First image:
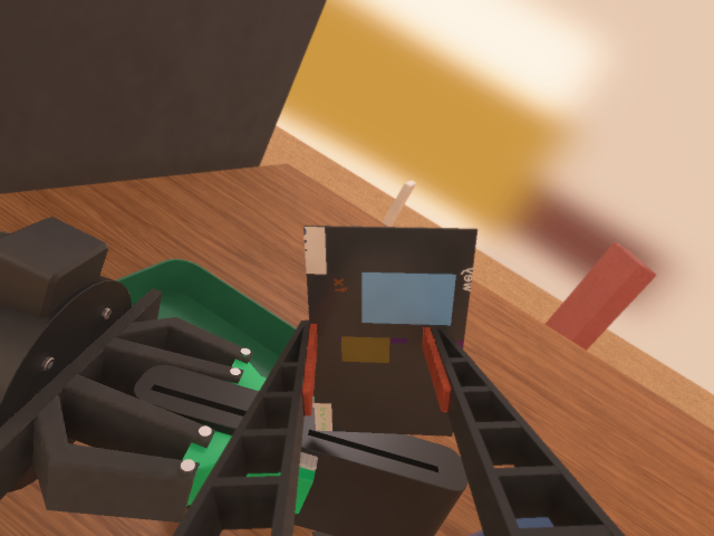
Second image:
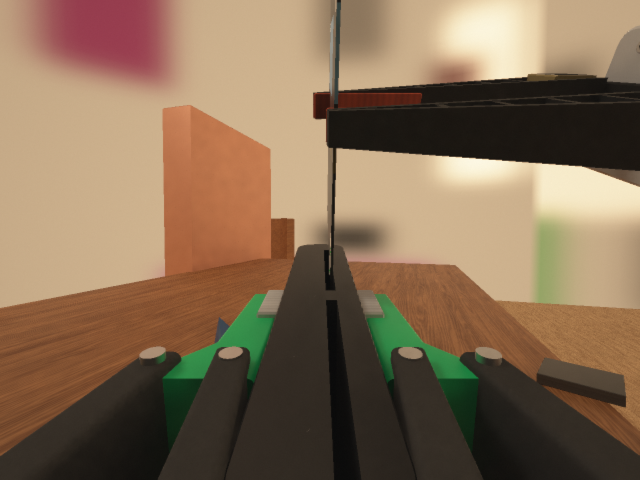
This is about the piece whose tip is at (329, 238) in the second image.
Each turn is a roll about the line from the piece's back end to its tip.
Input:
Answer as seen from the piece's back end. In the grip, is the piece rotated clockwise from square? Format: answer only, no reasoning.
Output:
yes

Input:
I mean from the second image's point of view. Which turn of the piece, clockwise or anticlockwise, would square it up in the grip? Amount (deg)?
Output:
5.7° anticlockwise

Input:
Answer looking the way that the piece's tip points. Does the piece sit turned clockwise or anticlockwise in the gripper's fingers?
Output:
clockwise

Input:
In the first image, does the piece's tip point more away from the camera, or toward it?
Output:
away
